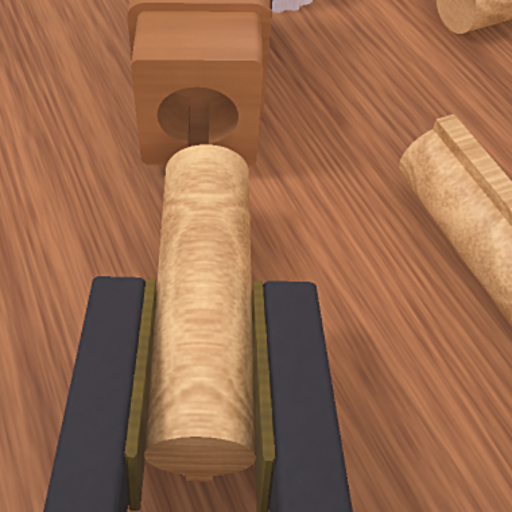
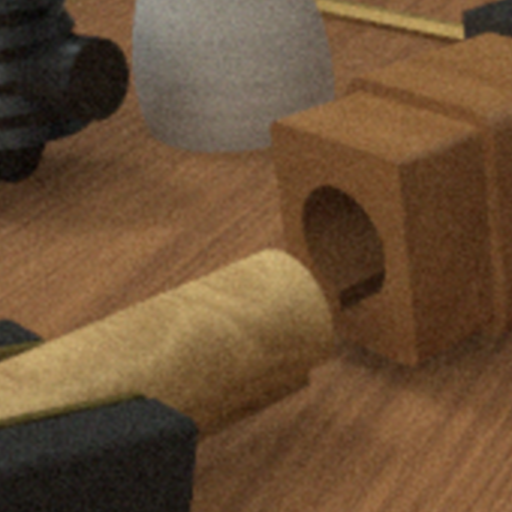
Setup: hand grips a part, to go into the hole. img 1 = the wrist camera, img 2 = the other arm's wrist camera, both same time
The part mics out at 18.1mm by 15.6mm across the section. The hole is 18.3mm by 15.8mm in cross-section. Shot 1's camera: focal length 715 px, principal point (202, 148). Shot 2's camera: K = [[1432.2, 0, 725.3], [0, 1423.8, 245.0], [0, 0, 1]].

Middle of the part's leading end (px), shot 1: (207, 172)
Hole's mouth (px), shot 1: (197, 117)
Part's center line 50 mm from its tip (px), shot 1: (200, 443)
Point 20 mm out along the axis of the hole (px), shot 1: (194, 198)
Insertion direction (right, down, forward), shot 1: [0.02, -0.74, 0.67]
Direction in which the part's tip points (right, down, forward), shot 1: [0.02, -0.74, 0.67]
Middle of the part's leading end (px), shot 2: (290, 308)
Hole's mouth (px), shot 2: (343, 244)
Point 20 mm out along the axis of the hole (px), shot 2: (210, 303)
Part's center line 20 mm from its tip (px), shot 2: (147, 376)
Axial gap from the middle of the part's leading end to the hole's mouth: 10.5 mm
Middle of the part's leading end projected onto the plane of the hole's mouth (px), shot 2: (357, 277)
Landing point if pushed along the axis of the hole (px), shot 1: (208, 131)

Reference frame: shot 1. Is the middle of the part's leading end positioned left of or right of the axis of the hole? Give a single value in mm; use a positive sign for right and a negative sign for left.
2.1
